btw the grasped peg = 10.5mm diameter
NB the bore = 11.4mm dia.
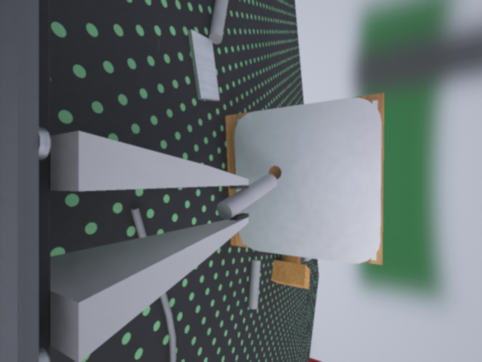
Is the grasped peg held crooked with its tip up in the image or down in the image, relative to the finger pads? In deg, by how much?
Up, 19 degrees

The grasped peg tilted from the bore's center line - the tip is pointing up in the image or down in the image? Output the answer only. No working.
Up

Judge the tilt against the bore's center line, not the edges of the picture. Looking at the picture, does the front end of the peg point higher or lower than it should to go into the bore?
higher

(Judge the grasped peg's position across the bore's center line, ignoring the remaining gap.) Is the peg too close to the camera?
Yes.

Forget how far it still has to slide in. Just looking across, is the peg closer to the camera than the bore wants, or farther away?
closer

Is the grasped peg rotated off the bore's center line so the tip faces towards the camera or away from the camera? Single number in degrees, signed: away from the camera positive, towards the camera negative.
-15

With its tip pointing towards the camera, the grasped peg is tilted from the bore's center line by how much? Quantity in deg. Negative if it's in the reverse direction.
+15

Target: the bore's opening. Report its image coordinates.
[274, 172]

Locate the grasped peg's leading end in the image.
[270, 181]

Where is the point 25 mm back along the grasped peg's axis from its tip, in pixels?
[250, 193]

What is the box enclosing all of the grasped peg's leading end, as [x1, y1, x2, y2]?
[263, 173, 277, 188]

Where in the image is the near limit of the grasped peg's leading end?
[276, 180]

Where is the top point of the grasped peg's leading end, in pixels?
[268, 174]

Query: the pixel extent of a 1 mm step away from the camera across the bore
1.2

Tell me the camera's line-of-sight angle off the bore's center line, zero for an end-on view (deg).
17 degrees

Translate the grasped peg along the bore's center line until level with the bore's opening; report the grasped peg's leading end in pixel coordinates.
[279, 178]

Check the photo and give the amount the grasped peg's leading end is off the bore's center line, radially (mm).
6.2 mm
